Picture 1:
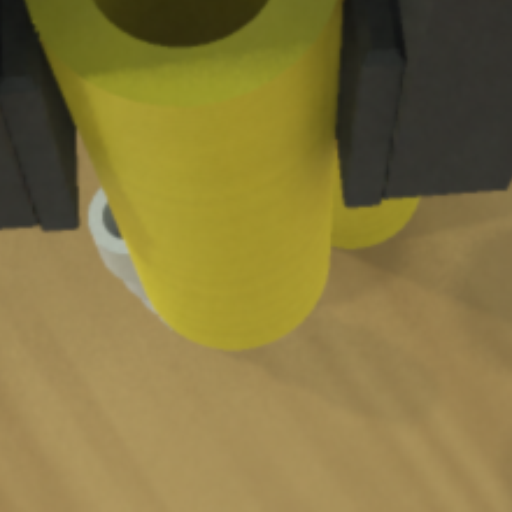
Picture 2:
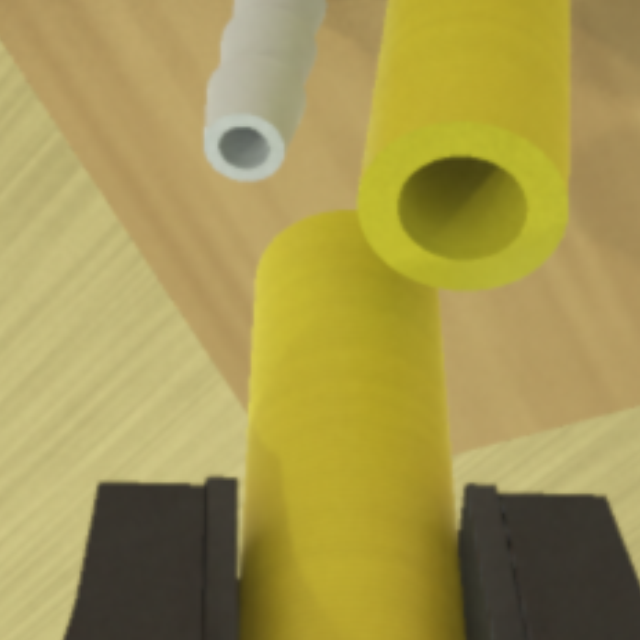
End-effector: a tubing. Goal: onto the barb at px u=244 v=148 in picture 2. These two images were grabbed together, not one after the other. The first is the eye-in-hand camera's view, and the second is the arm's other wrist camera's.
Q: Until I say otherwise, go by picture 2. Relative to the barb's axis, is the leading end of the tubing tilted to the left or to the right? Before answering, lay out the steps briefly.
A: Leading end at (346, 281)
30 mm back along its center line: (349, 602)
If it were straight, that would be at (295, 608)
The difference has a component of 51.4 px to the right
At about 17.66 px/mm, that's 51.4 / 17.66 = 2.9 mm
Its tail end leans asin(2.9 / 30) = 6° that way, so its leading end points to the left
=> left

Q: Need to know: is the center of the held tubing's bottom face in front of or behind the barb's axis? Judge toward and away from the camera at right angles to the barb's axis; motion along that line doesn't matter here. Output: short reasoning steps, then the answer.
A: Picture 2: leading end at (346, 281), barb at (244, 148)
Picture 1: leading end at (234, 257), barb at (127, 214)
Let g be the gap along the axis, d the offset away from picture 2's camera, and s the offset to the right in picture 2
s ≈ 8.9 mm
In picture 2 it looks 7.3 mm out along the axis: 0.58 g + 0.81 d - 0.05 s = 7.3
In picture 1 it looks -6.7 mm out along the axis: 0.33 g - 0.72 d - 0.62 s = -6.7
Solving: g = 6.7 mm, d = 4.7 mm
=> behind

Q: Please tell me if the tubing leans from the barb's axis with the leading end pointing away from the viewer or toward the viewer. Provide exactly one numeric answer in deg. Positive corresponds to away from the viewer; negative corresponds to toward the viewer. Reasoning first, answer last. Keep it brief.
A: If it were straight, the tubing would be seen about 39° from end-on
It's seen about 37° from end-on
Its tail end leans 39 - 37 = 2° toward the viewer, so its leading end points away from the viewer
=> +2

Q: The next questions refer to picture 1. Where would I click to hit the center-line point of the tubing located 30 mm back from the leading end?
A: (205, 89)

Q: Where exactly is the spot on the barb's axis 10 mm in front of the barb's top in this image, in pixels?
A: (95, 176)

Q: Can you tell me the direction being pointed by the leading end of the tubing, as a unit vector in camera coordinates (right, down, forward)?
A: [0.02, 0.32, 0.95]

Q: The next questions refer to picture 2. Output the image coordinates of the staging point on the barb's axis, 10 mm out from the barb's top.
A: (223, 232)

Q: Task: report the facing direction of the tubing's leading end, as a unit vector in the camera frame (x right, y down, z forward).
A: [0.05, -0.61, 0.79]

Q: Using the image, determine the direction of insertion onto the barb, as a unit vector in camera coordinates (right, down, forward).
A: [0.15, -0.62, 0.77]

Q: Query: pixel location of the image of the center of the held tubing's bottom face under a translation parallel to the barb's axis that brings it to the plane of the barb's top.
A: (355, 224)

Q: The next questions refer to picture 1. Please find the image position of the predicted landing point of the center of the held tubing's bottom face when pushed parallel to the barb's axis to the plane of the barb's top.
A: (248, 278)

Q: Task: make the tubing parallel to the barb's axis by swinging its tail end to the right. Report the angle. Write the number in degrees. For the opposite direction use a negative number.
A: -6

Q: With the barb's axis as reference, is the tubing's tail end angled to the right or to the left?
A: right
